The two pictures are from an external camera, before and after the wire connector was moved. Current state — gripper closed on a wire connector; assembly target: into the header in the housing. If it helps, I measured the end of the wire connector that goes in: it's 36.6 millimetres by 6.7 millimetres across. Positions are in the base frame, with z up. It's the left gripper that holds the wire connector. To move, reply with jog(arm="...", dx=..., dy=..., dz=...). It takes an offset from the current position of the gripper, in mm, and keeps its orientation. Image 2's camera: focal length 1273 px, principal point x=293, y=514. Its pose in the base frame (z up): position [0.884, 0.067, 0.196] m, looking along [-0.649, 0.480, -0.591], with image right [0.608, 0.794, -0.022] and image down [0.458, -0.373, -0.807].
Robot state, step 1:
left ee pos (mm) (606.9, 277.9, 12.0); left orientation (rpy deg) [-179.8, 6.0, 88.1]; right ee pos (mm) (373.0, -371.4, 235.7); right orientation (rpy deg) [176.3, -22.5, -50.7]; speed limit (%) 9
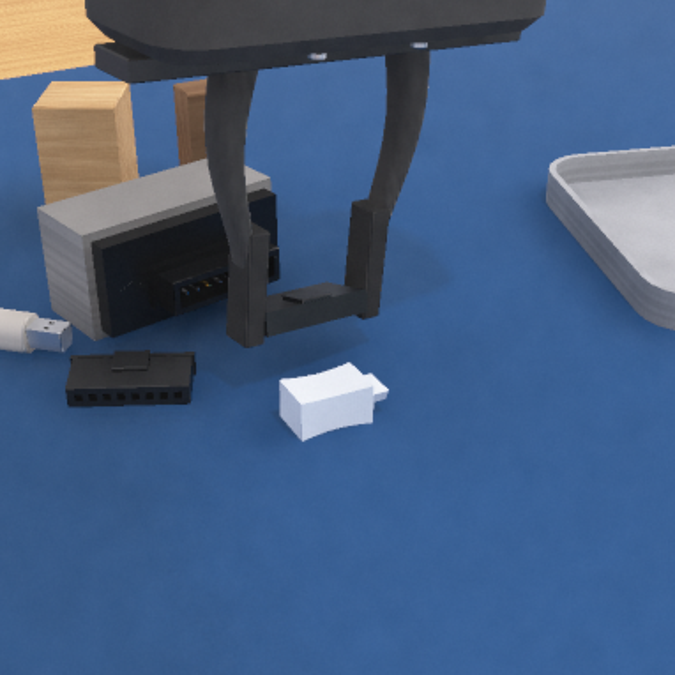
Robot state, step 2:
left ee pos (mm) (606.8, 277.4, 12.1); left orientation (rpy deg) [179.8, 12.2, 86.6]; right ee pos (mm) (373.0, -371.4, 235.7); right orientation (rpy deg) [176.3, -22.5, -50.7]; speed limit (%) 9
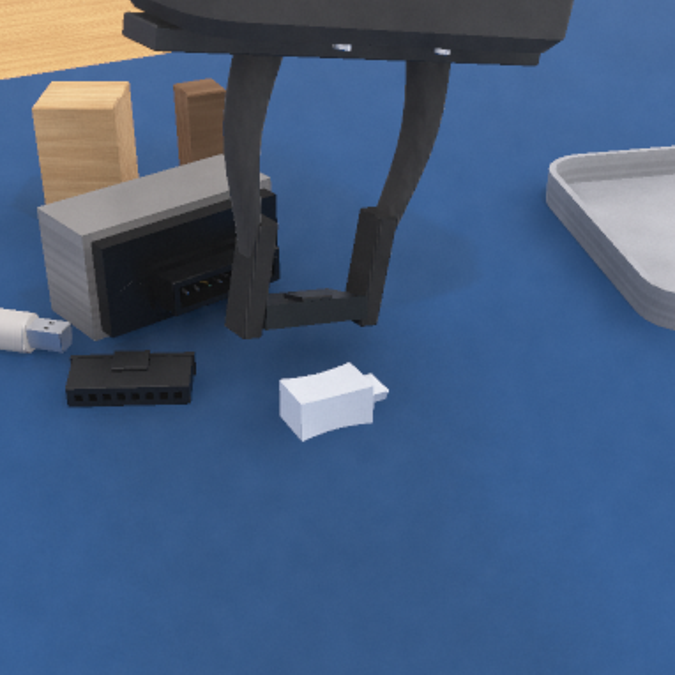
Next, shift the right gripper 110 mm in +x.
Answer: jog(arm="right", dx=110.0, dy=0.0, dz=0.0)
